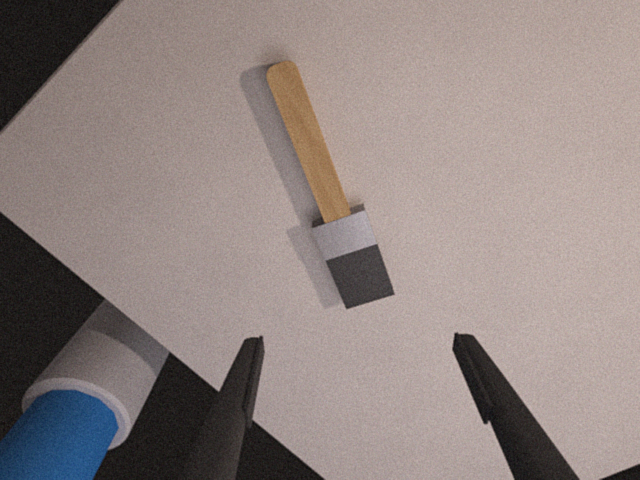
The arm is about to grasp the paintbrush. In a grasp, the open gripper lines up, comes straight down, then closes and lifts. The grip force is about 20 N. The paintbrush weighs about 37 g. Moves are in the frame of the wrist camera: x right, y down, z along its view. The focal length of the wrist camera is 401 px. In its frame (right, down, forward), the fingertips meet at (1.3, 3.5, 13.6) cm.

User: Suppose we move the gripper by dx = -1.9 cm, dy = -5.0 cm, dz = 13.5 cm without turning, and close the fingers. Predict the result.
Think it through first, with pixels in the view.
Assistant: Open fingertips: (264, 217) and (359, 215)
Their height above the table: 0.6 cm
Way in: a finger hits the paintbrush at (361, 214).
Answer: A finger hits the paintbrush on the way in.
